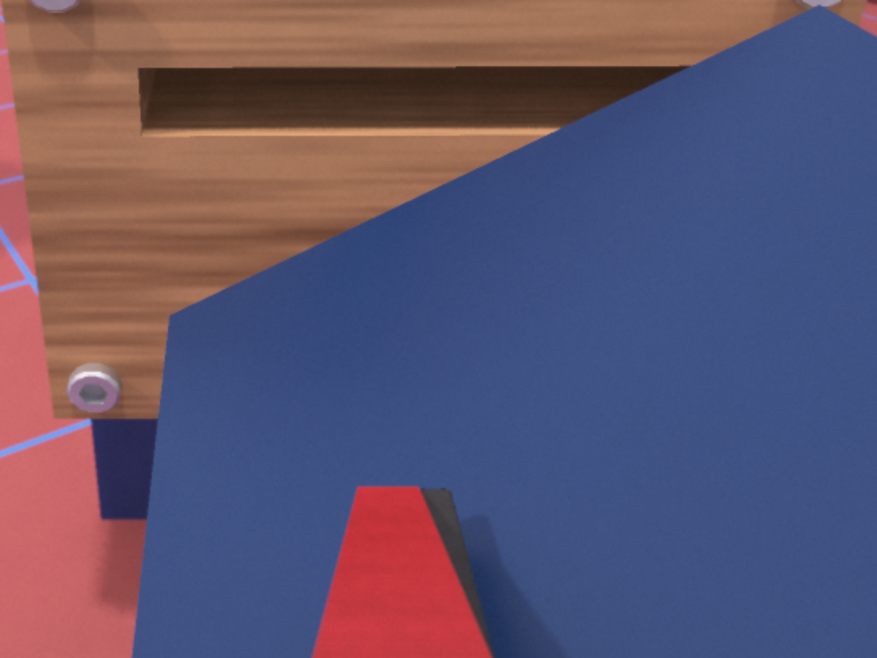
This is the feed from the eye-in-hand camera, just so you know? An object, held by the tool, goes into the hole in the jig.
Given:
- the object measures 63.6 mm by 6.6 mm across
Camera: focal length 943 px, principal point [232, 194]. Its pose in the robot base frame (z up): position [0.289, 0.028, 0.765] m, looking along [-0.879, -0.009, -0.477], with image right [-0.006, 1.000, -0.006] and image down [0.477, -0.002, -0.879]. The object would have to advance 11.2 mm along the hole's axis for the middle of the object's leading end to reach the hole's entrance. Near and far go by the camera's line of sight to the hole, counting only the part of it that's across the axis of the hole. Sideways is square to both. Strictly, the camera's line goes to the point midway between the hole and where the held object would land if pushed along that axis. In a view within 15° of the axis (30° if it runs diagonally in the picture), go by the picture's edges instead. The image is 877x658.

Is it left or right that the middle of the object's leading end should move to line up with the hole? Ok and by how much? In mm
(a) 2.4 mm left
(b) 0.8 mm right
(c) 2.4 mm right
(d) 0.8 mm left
c

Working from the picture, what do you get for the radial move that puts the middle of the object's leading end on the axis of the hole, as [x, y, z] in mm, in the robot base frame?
[0.0, -0.1, 5.2]

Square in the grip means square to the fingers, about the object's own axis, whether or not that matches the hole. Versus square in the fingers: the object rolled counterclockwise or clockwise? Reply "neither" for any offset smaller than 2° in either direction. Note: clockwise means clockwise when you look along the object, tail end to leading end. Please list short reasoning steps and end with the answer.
Across its leading end, its midline runs from [186, 337] to [827, 37]
Square in the fingers, that would run from [137, 201] to [822, 199]
So it's rolled about 30° counterclockwise
Answer: counterclockwise

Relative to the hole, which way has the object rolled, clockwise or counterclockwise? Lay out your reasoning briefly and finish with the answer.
Across its leading end, its midline runs from [186, 337] to [827, 37]
Matched to the hole, that would run from [137, 201] to [822, 199]
So it's rolled about 30° counterclockwise
Answer: counterclockwise

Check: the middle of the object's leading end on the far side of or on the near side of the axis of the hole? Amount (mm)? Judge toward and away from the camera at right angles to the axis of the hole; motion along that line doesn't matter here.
far side, 4.6 mm

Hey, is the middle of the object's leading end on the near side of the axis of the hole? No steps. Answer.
no

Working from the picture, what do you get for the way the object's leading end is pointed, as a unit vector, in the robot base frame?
[-1.00, 0.00, 0.00]

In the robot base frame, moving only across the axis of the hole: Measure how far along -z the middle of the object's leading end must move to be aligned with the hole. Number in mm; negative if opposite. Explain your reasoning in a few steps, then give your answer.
Move right ≈ 2.4 mm, along [0.00, 0.87, 0.49]
Move to the far side ≈ -4.6 mm, along [0.00, 0.49, -0.87]
z: 2.4 × 0.49 + -4.6 × -0.87 = 5.2 mm
Answer: -5.2

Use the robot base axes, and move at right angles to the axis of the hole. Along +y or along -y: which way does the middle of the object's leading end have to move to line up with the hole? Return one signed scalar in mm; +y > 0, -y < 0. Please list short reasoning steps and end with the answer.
Move right ≈ 2.4 mm, along [0.00, 0.87, 0.49]
Move to the far side ≈ -4.6 mm, along [0.00, 0.49, -0.87]
y: 2.4 × 0.87 + -4.6 × 0.49 = -0.2 mm
Answer: -0.2

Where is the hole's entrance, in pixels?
[459, 101]

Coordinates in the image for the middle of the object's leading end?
[479, 200]

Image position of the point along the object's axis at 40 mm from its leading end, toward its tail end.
[639, 547]

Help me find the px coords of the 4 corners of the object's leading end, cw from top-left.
[169, 314], [818, 4], [837, 68], [203, 360]

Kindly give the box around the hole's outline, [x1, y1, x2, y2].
[137, 65, 791, 136]

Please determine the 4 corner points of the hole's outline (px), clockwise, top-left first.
[137, 67], [791, 65], [770, 134], [141, 136]

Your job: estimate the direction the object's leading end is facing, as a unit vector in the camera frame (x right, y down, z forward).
[0.01, -0.48, 0.88]

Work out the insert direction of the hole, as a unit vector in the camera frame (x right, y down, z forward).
[0.01, -0.48, 0.88]

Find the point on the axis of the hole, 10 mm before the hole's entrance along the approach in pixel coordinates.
[481, 144]

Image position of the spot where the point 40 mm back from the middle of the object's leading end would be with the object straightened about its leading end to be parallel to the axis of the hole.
[639, 547]

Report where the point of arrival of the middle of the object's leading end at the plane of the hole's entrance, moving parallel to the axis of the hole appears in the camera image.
[454, 148]
